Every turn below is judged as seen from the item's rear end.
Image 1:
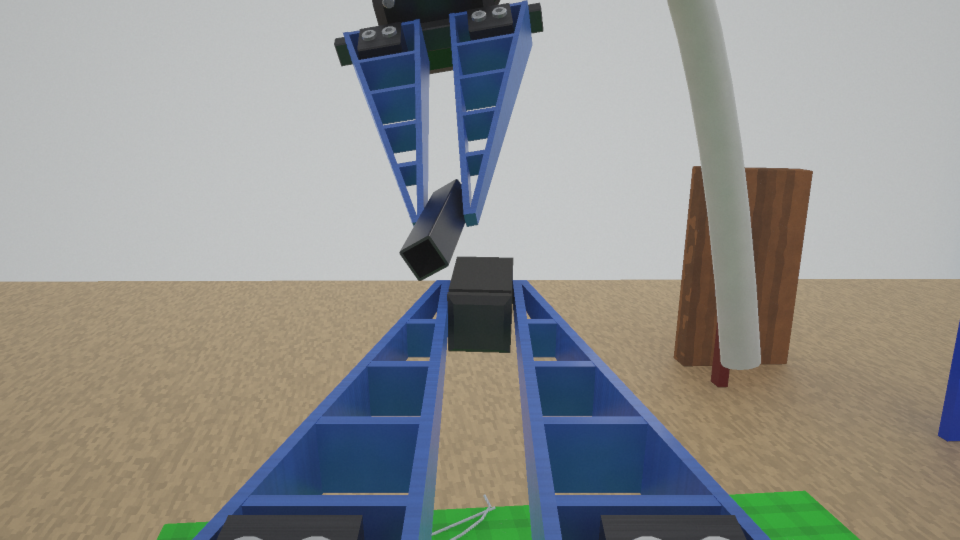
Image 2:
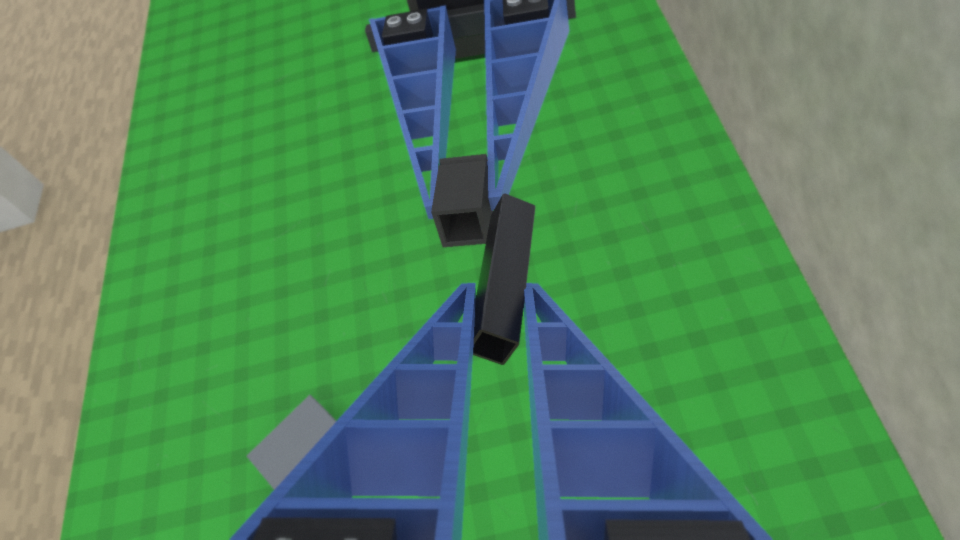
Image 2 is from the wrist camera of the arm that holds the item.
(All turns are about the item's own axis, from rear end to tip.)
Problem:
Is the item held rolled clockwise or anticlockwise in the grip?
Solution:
Clockwise

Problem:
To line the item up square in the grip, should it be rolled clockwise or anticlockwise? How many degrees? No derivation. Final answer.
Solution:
23 degrees anticlockwise
